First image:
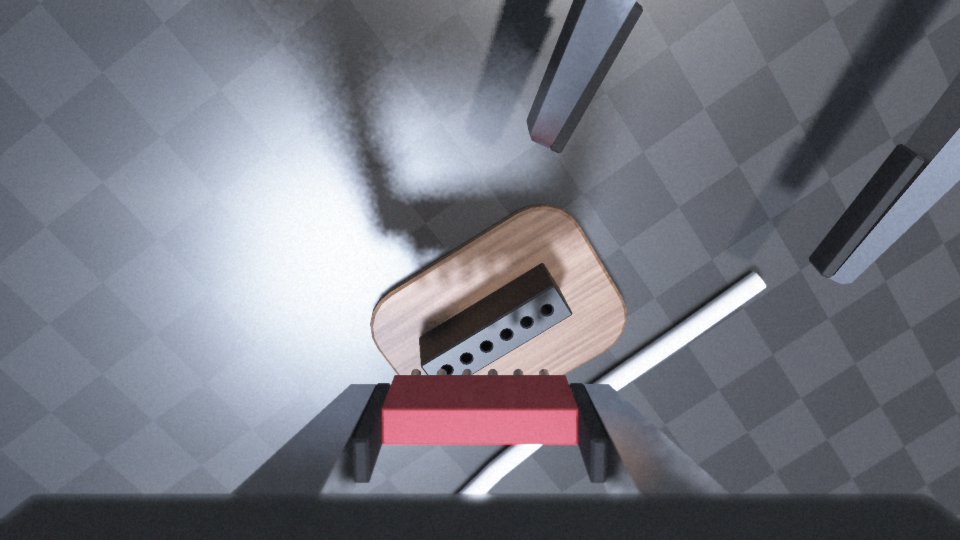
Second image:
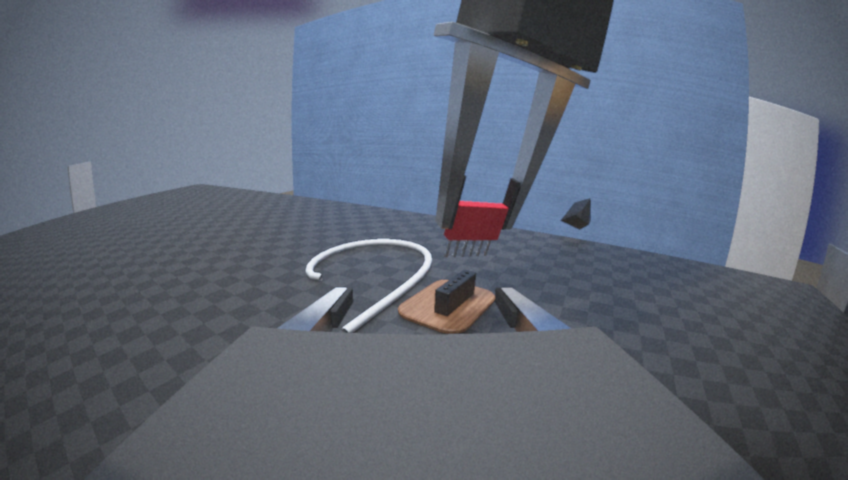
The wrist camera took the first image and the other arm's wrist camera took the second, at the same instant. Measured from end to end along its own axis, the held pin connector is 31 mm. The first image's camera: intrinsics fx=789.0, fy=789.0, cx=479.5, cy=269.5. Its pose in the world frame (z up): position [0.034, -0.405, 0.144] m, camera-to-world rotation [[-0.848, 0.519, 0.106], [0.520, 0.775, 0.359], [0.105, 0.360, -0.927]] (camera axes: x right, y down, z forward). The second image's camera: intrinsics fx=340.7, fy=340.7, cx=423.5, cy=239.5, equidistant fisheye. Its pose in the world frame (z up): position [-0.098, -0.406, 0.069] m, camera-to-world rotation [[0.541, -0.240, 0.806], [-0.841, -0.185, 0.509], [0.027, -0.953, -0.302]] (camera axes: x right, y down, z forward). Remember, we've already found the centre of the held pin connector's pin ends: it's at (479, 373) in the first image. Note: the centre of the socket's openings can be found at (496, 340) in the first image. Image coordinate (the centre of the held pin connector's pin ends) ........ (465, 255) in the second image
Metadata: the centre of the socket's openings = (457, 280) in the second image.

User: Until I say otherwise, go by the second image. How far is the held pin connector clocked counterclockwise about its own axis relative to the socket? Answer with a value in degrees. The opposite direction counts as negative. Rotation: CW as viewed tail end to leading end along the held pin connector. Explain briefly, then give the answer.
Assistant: Across its leading end, its midline runs from (444, 256) to (485, 255)
Matched to the socket, that would run from (454, 263) to (476, 248)
So it's rolled about 32° clockwise
Final answer: -32

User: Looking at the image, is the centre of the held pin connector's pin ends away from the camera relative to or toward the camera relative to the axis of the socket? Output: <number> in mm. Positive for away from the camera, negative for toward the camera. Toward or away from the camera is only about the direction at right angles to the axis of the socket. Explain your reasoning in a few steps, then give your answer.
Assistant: The second image: leading end at (465, 255), socket at (457, 280)
The first image: leading end at (479, 373), socket at (496, 340)
Let g be the gap along the axis, d the offset away from the second image's camera, and s the offset to the right in the second image
s ≈ 3.9 mm
In the second image it looks 13.5 mm out along the axis: 0.91 g + 0.41 d = 13.5
In the first image it looks -5.0 mm across the axis (right is positive): -0.74 d - 0.67 s = -5.0
Solving: g = 13.4 mm, d = 3.2 mm
Final answer: 3.2

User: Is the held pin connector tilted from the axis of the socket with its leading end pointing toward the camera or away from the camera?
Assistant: Away

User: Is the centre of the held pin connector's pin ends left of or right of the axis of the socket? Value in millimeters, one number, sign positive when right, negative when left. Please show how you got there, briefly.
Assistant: Leading end at (465, 255), socket at (457, 280)
Gap along the axis ≈ 13.4 mm
Pushed straight in, it lands at (464, 278)
Its miss has a component of 7.1 px right
Scale that way ≈ 1.81 px/mm
Offset = 7.1 / 1.81 = 3.9 mm
Final answer: 3.9

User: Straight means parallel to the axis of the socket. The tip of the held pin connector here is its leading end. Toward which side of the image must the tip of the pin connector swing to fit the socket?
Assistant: Right

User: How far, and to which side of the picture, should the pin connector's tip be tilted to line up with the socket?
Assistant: 12° to the right
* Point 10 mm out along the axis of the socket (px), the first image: (502, 362)
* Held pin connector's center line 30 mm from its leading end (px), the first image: (479, 425)
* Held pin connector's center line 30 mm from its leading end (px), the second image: (481, 205)
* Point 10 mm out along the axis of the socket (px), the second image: (458, 263)
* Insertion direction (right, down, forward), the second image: [-0.03, 0.95, 0.30]
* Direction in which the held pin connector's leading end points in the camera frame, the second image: [-0.21, 0.87, 0.44]
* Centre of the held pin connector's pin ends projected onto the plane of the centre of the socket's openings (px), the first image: (473, 343)

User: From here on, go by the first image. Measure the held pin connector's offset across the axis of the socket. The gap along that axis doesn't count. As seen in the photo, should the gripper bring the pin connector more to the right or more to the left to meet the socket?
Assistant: It should bring it more to the right.

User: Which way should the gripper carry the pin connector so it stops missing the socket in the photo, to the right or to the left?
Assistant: It should carry it to the right.
